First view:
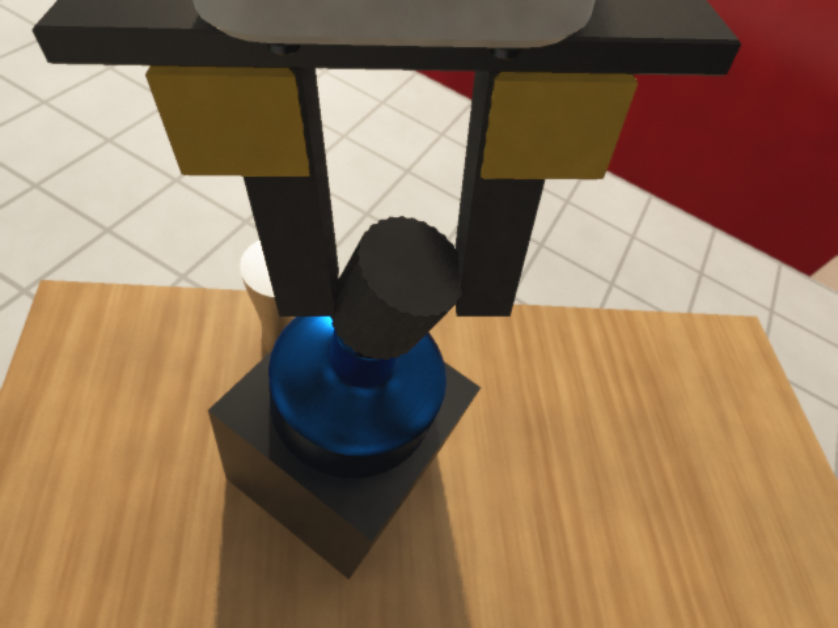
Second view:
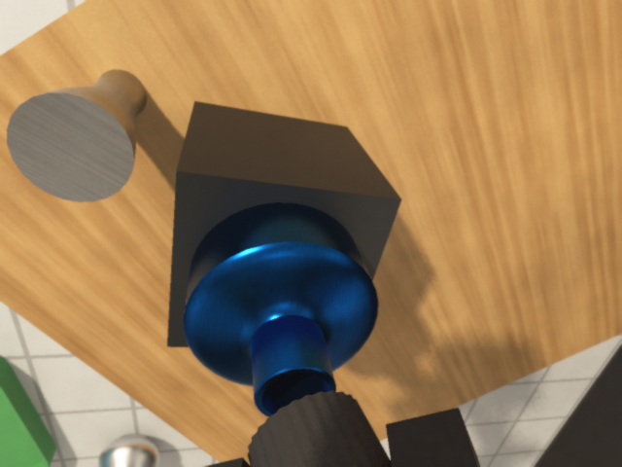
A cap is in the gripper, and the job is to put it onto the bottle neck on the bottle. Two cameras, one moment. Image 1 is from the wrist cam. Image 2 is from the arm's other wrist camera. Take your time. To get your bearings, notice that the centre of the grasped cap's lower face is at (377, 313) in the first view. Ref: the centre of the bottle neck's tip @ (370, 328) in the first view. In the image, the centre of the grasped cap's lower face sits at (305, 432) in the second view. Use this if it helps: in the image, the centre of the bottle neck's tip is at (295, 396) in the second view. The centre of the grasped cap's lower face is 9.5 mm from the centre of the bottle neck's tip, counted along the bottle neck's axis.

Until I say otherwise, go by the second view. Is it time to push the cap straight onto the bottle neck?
No. Tilt the cap's rear end 12 degrees to the left and 2 degrees toward the viewer, pivoting on its leading end. Move the cap 1 mm to the left and 1 mm toward the viewer. Then guide it straight on.
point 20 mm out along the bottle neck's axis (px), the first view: (380, 287)
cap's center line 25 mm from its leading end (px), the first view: (411, 267)
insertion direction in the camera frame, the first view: [-0.20, 0.55, 0.81]
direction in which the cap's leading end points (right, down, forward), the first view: [-0.39, 0.43, 0.81]
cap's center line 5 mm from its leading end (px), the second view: (314, 453)
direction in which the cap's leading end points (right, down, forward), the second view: [-0.38, -0.51, 0.77]
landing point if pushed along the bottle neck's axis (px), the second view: (300, 396)
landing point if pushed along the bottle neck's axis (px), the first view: (372, 331)
